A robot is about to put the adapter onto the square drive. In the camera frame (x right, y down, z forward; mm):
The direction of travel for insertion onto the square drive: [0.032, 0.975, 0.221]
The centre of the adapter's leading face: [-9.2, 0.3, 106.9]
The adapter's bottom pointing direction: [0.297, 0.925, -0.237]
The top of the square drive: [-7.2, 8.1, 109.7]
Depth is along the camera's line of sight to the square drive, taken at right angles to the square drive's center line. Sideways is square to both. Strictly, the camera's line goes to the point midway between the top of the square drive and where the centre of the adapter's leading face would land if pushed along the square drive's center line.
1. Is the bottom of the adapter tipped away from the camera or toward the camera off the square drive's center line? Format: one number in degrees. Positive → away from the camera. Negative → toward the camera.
-28

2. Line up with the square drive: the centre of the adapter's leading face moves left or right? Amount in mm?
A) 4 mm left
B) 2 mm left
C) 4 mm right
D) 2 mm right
D

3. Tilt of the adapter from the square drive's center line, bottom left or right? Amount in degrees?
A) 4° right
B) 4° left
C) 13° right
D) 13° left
C

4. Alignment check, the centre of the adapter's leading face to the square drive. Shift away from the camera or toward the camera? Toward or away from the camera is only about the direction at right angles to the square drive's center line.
Away
